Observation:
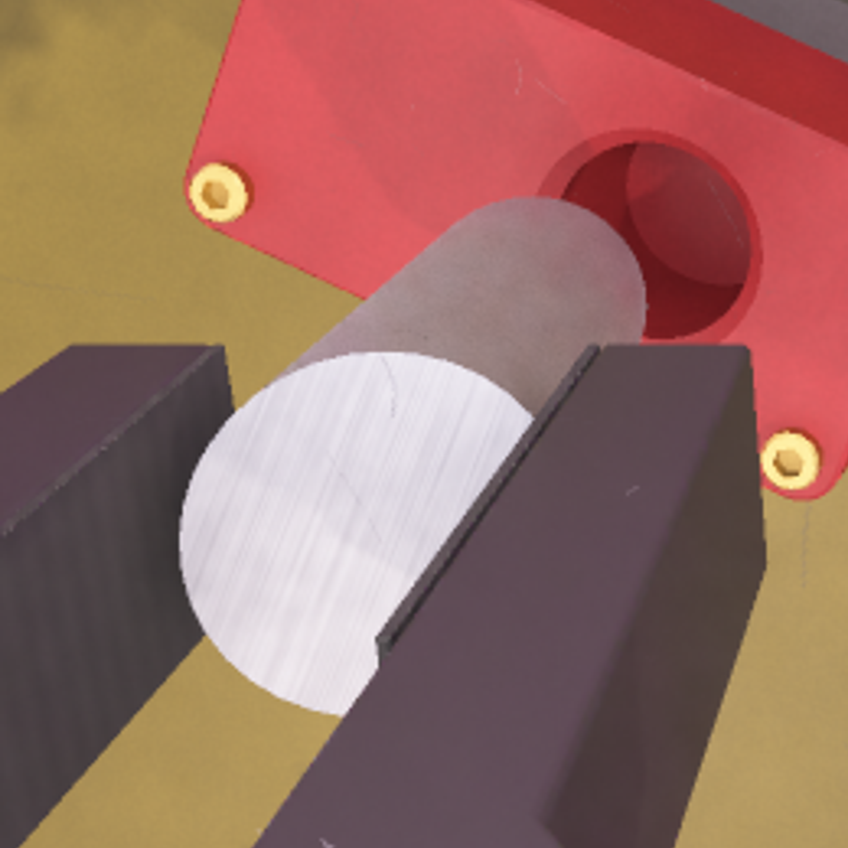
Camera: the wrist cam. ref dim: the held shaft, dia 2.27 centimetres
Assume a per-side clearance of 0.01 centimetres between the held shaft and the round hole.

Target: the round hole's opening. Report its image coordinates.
x=645, y=246
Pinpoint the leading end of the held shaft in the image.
x=531, y=307
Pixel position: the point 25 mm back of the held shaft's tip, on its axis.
x=498, y=357
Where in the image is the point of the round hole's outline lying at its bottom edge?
x=650, y=345
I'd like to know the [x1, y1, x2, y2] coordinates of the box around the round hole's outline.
[546, 146, 745, 345]
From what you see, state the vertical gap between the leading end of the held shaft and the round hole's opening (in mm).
19.7
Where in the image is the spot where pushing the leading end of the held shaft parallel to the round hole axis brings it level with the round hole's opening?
x=610, y=251
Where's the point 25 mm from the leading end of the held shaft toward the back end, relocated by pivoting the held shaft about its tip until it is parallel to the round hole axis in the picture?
x=404, y=396
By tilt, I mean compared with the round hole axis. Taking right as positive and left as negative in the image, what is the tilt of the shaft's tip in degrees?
-19°
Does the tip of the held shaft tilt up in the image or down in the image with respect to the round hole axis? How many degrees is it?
8° down
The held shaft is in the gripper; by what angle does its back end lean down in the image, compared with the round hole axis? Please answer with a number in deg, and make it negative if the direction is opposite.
-8
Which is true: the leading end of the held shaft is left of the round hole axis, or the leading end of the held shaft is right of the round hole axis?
Left
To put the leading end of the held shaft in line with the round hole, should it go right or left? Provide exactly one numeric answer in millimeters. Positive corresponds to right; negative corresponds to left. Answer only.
4.1
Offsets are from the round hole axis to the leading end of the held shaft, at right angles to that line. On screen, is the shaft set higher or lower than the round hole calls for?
lower
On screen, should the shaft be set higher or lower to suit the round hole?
higher
